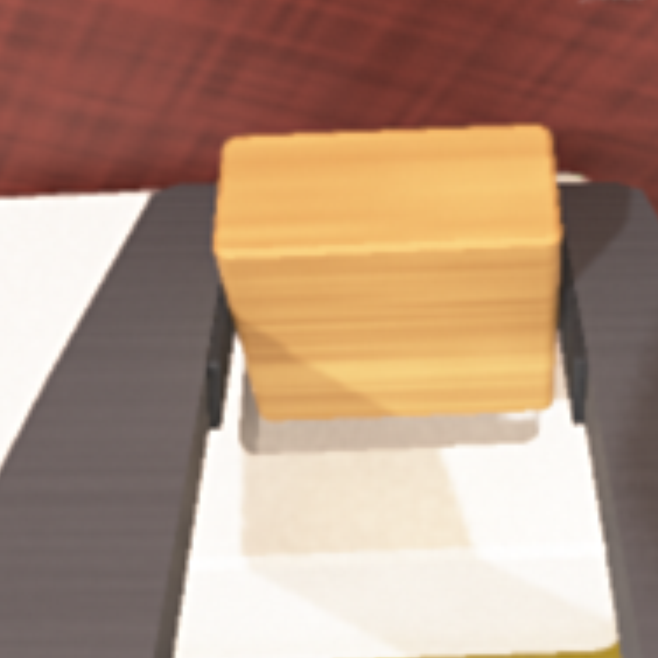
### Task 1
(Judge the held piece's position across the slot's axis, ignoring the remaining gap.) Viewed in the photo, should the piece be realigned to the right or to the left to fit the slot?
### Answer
Left
